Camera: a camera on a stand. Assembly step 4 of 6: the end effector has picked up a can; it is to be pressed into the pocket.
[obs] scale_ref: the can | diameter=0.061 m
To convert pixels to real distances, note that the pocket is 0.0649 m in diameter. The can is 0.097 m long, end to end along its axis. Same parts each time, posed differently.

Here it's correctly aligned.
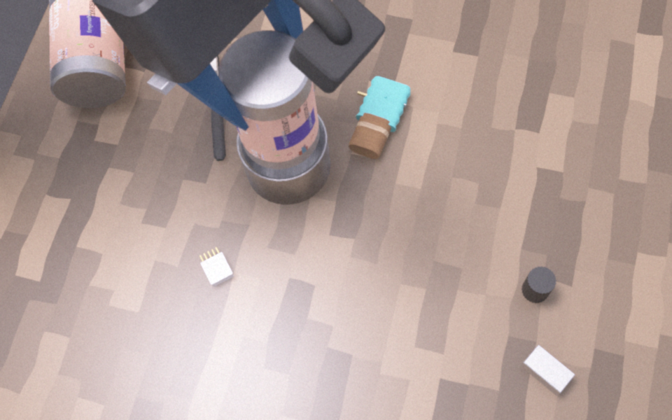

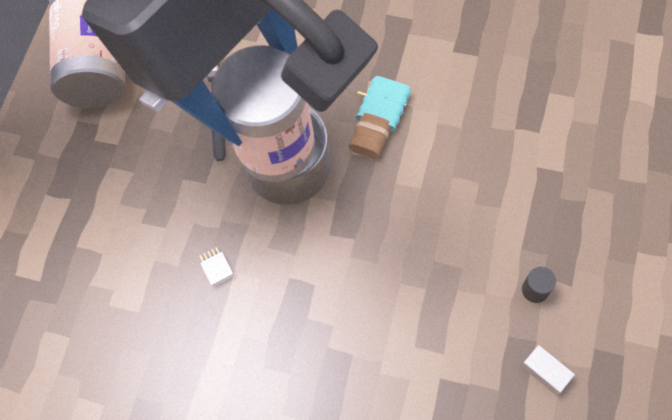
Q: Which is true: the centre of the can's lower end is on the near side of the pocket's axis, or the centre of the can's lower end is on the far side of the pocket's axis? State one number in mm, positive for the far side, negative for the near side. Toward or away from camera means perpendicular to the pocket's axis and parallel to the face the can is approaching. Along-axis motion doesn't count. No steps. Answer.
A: -8.5
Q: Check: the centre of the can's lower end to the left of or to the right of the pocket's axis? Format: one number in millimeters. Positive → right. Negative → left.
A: -5.8
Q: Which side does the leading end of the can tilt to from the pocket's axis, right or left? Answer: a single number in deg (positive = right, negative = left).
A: +0.6

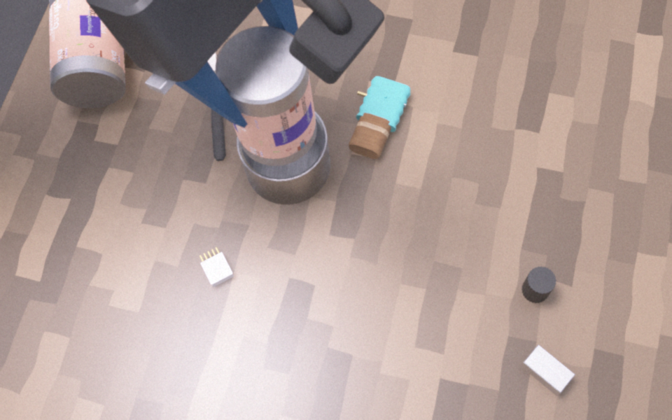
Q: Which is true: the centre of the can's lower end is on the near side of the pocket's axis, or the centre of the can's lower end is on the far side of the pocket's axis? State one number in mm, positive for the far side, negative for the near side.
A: +2.1
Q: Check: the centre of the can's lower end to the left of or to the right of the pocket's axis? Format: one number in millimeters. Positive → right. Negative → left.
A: -1.6
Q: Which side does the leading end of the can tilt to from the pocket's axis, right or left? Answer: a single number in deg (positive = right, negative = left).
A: 0.0

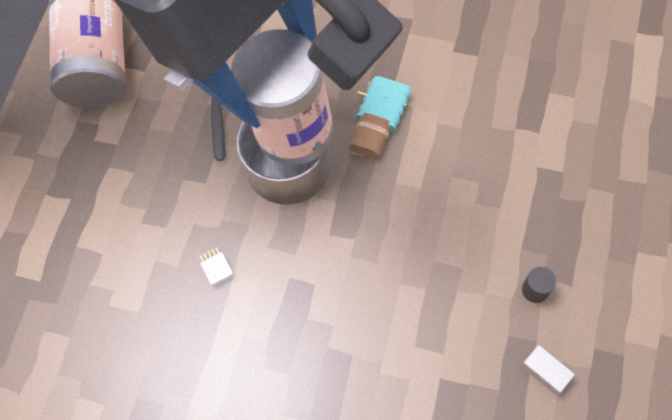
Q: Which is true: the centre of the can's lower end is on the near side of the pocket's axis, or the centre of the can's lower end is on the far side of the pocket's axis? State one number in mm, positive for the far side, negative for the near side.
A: +4.1
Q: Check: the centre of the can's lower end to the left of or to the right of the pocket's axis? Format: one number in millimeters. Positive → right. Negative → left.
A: +11.6
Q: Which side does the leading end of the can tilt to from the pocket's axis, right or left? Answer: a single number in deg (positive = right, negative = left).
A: +2.6

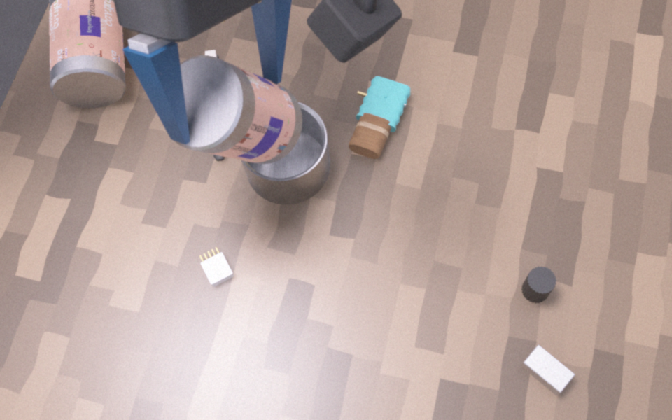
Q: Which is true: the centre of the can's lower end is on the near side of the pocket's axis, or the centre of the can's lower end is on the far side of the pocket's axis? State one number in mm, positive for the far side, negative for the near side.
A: -0.3
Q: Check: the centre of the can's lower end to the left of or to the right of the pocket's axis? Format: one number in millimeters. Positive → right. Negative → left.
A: -8.6
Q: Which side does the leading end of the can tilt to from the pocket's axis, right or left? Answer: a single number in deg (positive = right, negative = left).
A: +22.6

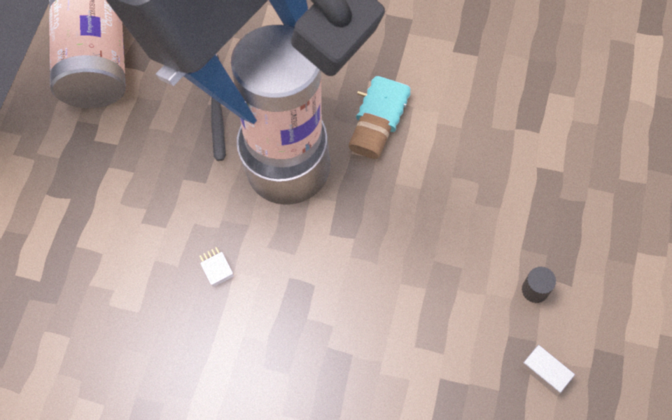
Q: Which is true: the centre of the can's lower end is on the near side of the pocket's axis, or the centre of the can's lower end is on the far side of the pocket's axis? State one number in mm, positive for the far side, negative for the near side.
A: +2.3
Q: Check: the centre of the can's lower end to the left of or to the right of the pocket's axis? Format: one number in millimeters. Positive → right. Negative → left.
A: +1.6
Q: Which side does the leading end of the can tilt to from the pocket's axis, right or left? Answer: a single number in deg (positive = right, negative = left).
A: -4.4

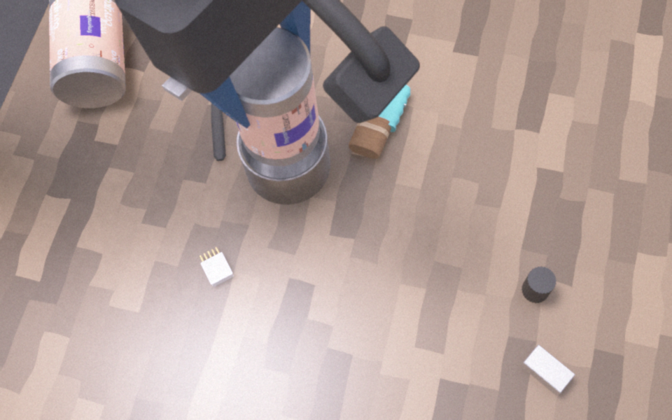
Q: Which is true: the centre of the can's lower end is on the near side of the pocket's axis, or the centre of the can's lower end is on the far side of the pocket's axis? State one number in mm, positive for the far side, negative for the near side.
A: +1.4
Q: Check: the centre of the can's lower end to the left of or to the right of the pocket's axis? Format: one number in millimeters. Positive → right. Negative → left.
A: +0.7
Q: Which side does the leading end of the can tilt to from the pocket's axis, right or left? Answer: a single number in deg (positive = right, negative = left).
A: -0.2

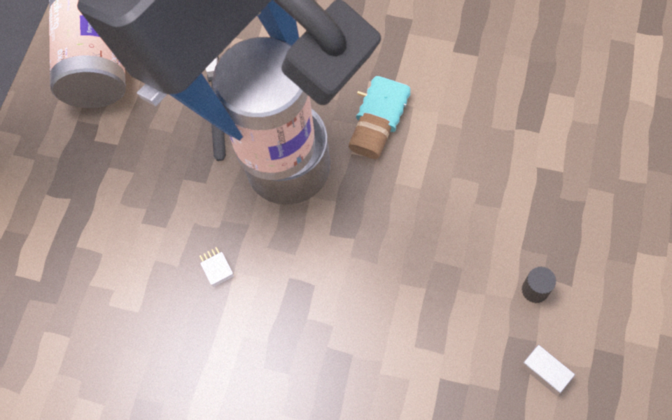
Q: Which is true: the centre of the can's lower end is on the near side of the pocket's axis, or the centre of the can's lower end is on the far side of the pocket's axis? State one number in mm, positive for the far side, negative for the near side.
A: -13.2
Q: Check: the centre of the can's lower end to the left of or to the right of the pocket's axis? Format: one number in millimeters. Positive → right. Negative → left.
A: -6.1
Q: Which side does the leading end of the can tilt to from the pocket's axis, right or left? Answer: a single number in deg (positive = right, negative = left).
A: -1.1
